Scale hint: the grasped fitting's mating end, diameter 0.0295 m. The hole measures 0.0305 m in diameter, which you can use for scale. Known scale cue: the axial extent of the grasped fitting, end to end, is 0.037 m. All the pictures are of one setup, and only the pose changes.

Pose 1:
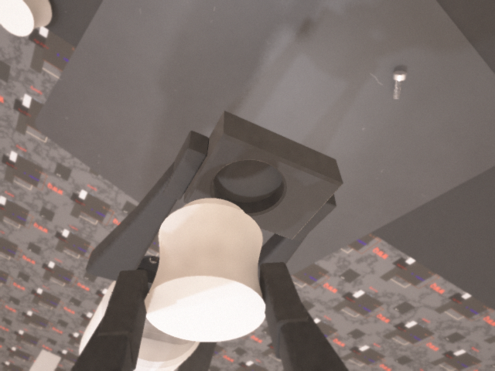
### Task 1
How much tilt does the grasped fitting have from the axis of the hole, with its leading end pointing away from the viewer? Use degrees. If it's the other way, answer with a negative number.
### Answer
0

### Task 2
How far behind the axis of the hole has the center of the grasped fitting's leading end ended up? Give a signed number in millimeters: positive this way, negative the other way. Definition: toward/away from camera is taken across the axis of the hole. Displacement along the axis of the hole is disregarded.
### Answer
+1.0

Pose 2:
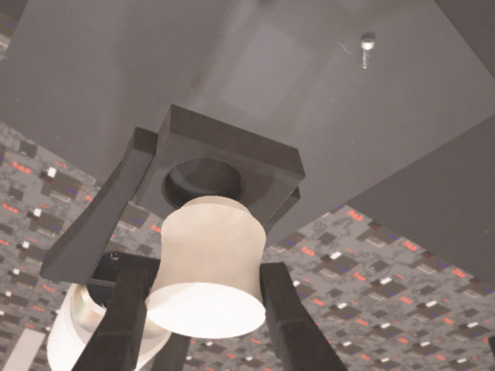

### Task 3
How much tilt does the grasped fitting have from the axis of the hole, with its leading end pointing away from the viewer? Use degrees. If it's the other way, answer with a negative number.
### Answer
0

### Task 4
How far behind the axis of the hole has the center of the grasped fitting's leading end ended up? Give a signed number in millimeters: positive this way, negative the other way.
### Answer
+6.3

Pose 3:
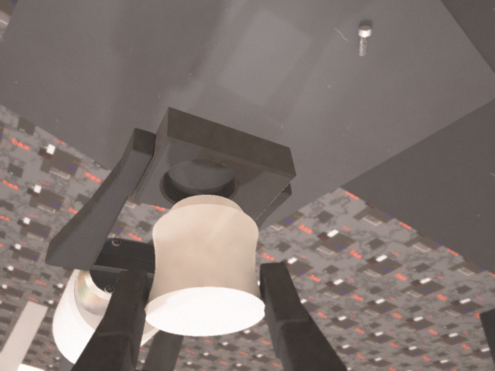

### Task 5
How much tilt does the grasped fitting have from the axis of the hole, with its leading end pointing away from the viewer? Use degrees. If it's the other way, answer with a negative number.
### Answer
0

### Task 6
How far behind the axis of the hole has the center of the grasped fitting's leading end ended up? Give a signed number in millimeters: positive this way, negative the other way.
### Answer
-2.3

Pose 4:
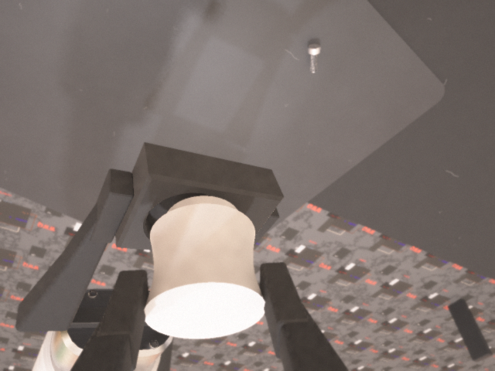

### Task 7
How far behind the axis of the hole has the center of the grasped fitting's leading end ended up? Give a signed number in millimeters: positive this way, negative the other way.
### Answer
-2.0

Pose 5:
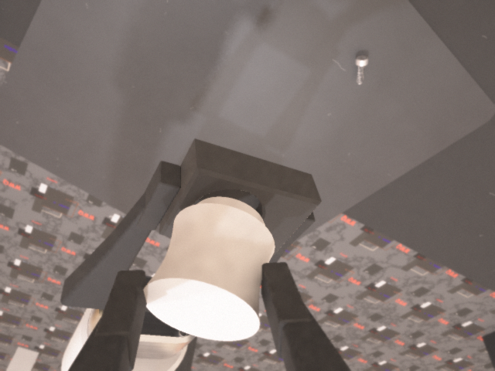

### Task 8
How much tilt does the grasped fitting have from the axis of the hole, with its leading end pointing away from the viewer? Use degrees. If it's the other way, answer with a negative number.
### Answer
+1

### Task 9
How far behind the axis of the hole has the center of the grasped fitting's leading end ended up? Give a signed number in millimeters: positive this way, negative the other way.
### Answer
-6.6

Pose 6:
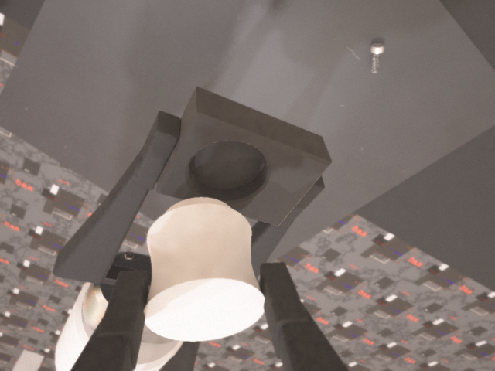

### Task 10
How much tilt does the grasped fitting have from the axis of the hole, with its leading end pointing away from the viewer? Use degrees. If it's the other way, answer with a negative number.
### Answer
0

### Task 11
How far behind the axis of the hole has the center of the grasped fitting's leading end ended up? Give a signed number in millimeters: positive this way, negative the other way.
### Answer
+14.9

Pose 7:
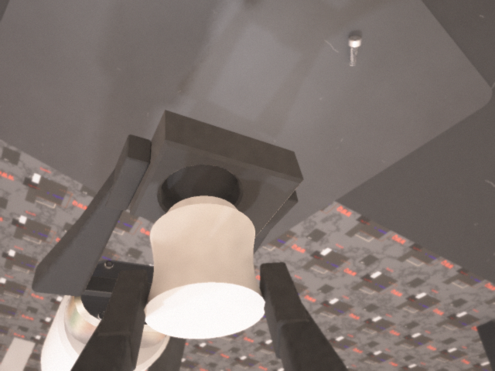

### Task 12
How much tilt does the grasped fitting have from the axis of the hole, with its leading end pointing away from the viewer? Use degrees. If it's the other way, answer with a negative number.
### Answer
0

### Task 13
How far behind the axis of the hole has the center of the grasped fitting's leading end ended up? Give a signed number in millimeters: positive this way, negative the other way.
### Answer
+6.7
